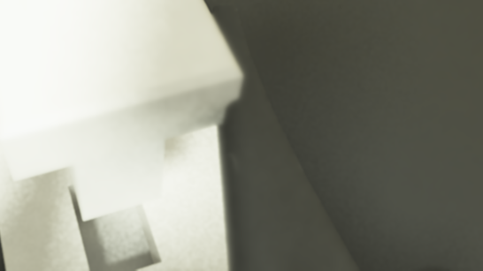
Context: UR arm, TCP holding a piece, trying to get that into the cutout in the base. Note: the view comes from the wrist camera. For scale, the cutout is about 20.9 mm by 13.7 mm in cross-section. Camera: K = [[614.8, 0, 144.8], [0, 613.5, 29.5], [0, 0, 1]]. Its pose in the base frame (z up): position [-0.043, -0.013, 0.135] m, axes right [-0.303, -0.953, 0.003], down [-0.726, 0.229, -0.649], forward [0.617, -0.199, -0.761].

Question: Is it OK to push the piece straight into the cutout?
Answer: Yes. It's lined up and straight, so guide it straight in.
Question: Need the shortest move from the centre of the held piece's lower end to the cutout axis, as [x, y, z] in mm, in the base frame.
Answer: [-0.1, -0.1, 0.0]
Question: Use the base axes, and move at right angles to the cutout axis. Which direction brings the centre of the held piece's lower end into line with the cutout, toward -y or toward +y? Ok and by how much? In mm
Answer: -y, 0.1 mm
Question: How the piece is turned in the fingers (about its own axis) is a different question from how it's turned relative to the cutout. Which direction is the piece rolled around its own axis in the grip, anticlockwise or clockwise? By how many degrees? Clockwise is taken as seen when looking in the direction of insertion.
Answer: anticlockwise, 18°
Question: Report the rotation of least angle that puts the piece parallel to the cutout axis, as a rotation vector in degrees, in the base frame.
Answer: [0, 0, 0]
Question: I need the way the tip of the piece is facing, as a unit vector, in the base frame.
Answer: [0.00, 0.01, -1.00]
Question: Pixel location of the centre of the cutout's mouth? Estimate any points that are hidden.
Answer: [112, 222]
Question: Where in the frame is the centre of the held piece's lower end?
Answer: [106, 155]
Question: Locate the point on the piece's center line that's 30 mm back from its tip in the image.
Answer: [96, 41]
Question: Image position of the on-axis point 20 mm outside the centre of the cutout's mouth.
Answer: [108, 176]
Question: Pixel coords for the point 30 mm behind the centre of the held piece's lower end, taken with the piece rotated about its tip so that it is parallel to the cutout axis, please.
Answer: [95, 42]
